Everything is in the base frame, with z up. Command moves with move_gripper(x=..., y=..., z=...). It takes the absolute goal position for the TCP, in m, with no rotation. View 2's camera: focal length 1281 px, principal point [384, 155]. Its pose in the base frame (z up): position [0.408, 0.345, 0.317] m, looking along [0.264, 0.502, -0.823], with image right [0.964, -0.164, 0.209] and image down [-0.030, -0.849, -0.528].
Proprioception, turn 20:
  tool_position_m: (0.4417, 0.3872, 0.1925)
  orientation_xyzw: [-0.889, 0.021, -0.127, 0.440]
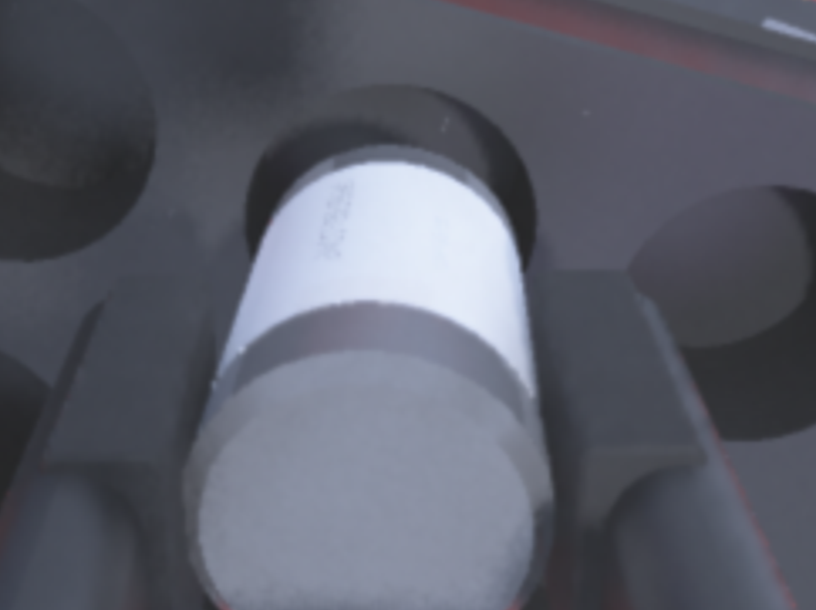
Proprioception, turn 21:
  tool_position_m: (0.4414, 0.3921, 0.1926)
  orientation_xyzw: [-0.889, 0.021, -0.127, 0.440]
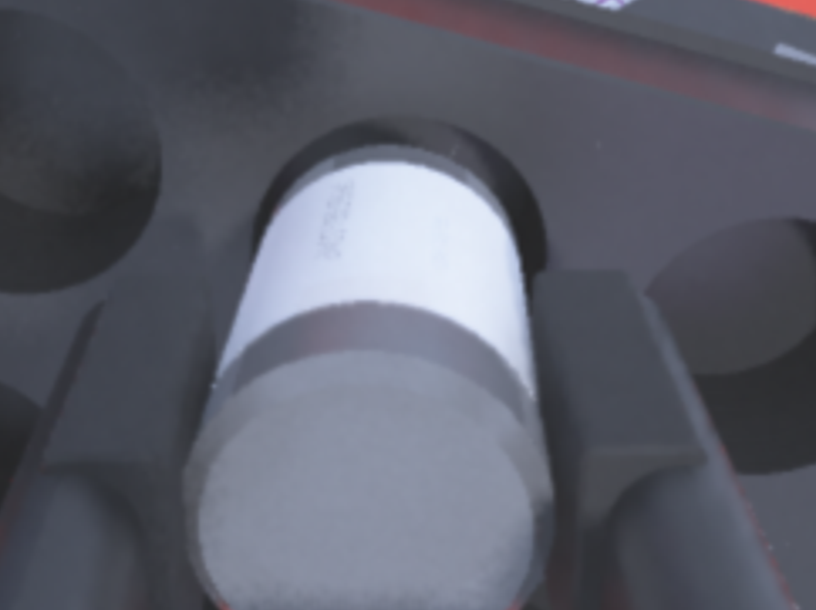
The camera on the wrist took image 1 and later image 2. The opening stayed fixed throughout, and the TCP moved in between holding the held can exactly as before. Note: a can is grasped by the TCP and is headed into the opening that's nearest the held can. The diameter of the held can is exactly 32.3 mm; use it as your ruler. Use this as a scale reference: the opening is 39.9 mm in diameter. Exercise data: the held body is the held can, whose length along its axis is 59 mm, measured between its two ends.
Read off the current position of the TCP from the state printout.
(0.4414, 0.3921, 0.1926)
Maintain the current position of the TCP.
move_gripper(x=0.4414, y=0.3921, z=0.1926)
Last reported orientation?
[-0.889, 0.021, -0.127, 0.440]
